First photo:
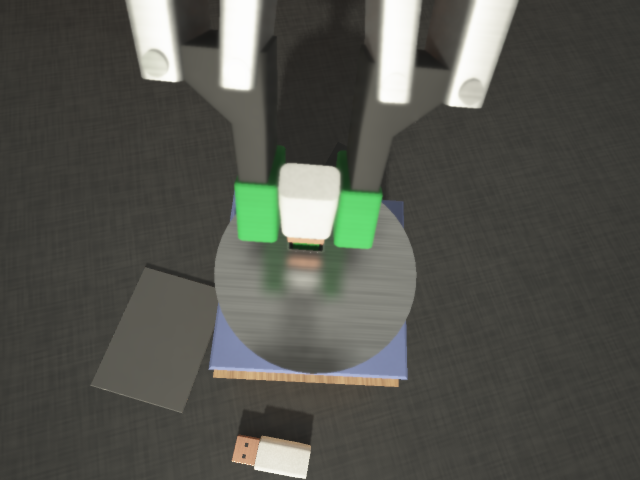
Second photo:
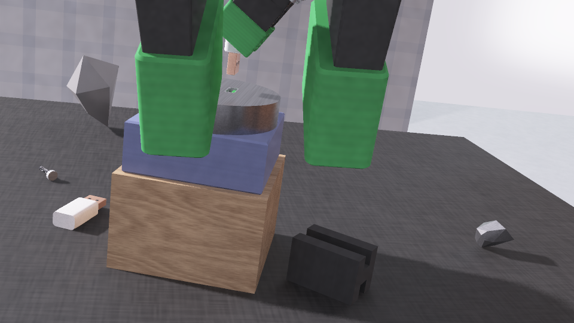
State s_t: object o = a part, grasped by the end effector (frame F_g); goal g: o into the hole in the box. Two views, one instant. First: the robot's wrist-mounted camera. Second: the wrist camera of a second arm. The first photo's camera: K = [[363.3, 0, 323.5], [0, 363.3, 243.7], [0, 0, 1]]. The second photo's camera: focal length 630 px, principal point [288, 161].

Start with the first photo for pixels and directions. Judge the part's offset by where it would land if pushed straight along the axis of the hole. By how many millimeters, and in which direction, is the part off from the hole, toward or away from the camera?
1 mm toward the camera
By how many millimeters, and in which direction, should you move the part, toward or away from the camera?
1 mm away from the camera
